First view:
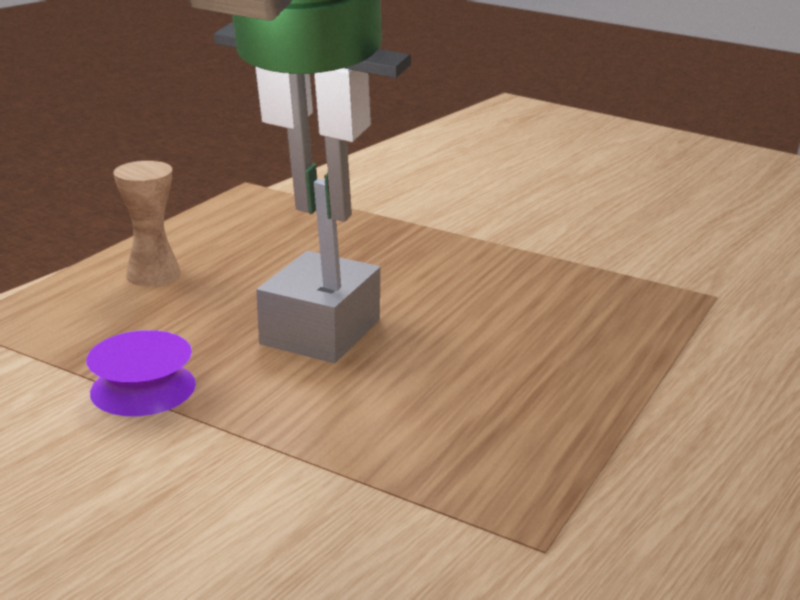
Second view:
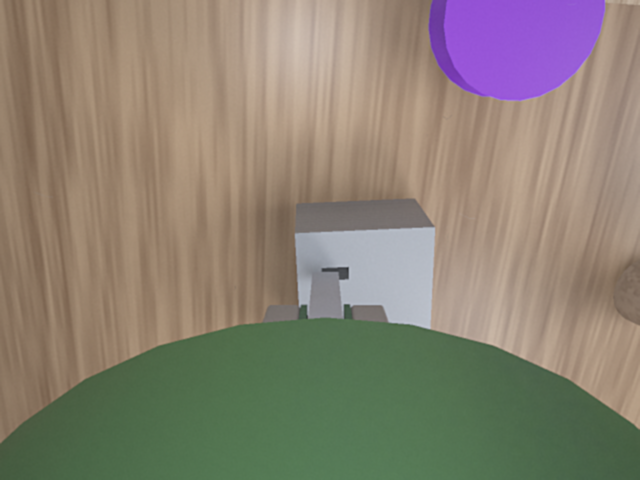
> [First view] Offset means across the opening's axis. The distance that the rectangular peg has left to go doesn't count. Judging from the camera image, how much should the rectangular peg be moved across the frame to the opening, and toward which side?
4 mm toward the left
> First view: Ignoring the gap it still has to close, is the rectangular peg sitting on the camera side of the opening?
Yes
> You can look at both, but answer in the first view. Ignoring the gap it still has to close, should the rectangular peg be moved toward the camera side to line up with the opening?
No
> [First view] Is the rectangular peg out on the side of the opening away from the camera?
No
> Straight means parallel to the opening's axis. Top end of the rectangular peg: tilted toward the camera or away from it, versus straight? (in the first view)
Toward
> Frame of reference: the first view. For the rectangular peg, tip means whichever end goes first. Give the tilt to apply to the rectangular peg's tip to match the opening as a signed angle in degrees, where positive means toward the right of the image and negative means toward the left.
-3°
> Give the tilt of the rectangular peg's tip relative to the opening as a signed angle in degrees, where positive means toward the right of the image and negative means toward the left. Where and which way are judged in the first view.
+3°
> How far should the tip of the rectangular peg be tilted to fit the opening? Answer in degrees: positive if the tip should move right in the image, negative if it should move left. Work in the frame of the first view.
-3°
